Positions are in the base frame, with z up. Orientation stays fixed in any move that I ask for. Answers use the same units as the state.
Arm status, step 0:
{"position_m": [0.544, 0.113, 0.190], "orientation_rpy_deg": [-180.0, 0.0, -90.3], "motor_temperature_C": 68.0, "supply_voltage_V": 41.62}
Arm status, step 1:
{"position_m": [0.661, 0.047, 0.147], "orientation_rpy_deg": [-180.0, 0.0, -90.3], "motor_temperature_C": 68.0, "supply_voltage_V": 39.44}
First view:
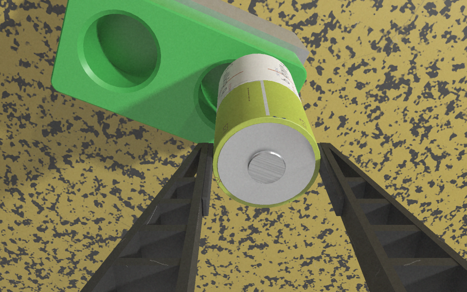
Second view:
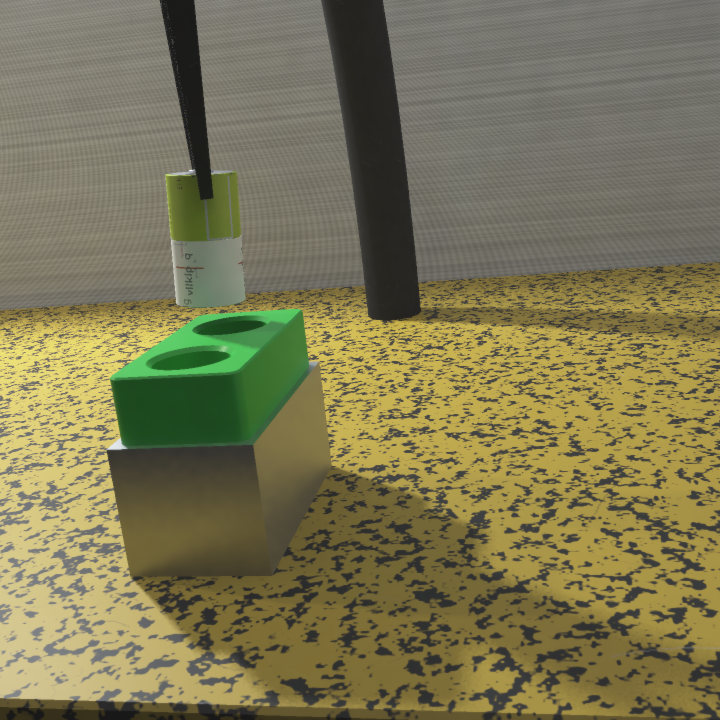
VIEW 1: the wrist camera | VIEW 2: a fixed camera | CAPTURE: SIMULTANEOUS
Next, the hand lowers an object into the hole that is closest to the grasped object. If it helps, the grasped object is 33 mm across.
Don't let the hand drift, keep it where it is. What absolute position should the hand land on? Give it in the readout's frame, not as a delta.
[0.661, 0.047, 0.147]
